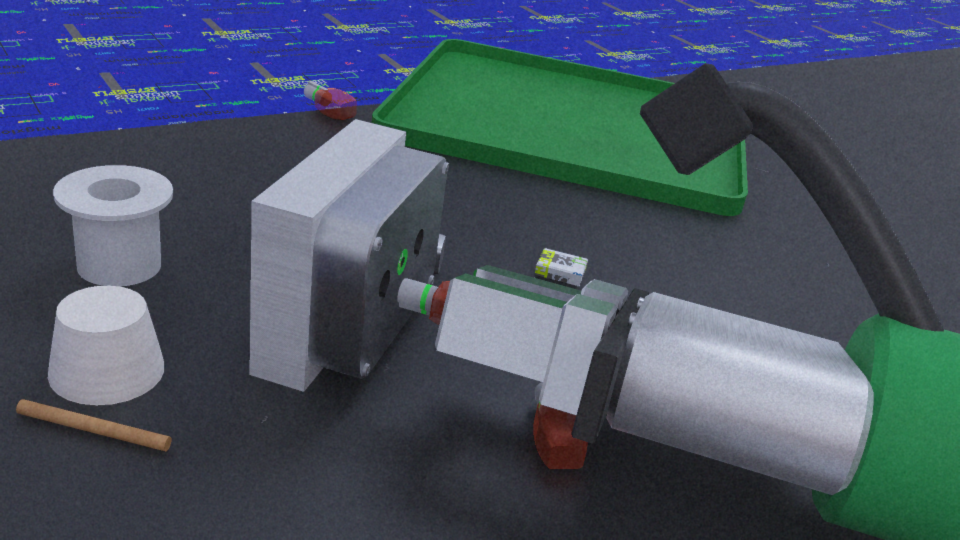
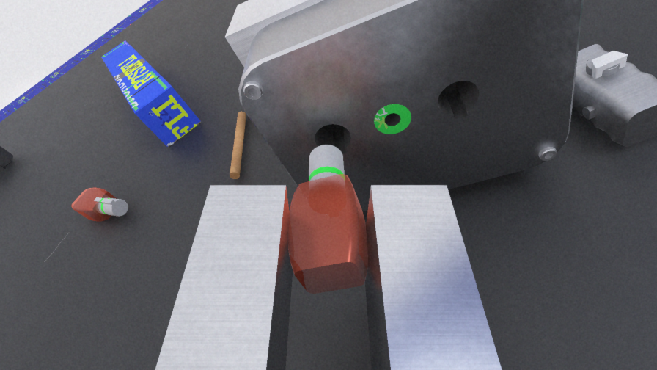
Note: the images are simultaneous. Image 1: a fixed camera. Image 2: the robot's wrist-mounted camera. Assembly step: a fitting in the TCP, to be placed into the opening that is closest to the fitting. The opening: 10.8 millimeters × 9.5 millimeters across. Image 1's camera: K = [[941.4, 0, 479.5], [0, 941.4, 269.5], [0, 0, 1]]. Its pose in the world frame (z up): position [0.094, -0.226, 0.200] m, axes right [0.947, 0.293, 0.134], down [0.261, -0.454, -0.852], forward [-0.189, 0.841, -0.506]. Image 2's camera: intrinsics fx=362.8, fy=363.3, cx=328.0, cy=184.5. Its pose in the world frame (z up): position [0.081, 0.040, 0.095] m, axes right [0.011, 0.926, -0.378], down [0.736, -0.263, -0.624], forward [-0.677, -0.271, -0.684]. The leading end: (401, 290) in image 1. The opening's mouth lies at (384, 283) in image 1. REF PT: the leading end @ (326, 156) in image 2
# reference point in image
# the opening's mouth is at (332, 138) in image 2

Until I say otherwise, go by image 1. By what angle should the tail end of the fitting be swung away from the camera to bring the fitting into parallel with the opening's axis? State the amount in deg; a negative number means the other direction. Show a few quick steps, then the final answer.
Leading end at (401, 290)
10 mm back along its center line: (431, 298)
If it were straight, that would be at (431, 298)
The difference has a component of 0.1 px away from the camera
At about 0.72 px/mm, that's 0.1 / 0.72 = 0.1 mm
Its tail end leans asin(0.1 / 10) = 1° that way, so its leading end points toward the camera
So: -1
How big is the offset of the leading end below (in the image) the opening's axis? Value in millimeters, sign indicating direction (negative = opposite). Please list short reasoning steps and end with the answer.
Leading end at (401, 290), opening at (384, 283)
Gap along the axis ≈ 6.6 mm
Pushed straight in, it lands at (382, 284)
Its miss has a component of 1.6 px down in the image
Scale that way ≈ 3.1 px/mm
Offset = 1.6 / 3.1 = 0.5 mm
So: +0.5
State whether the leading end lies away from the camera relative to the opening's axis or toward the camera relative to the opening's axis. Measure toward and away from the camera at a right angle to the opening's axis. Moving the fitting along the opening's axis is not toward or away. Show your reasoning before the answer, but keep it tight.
Image 1: leading end at (401, 290), opening at (384, 283)
Image 2: leading end at (326, 156), opening at (332, 138)
Let g be the gap along the axis, d the offset away from image 1's camera, and s the offset downward in image 1
s ≈ 0.5 mm
In image 1 it looks 5.9 mm out along the axis: 0.96 g + 0.28 d = 5.9
In image 2 it looks -1.8 mm across the axis (right is positive): 0.97 d - 0.23 s = -1.8
Solving: g = 6.7 mm, d = -1.7 mm
So: toward
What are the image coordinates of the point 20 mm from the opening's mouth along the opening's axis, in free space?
(442, 300)
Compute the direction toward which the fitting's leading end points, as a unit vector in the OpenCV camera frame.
[-0.95, -0.26, 0.17]
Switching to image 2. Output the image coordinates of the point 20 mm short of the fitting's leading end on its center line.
(328, 221)
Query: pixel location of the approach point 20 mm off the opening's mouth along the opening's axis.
(334, 197)
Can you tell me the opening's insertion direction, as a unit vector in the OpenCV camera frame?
[-0.01, -0.74, 0.68]
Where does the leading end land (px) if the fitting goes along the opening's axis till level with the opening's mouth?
(326, 139)
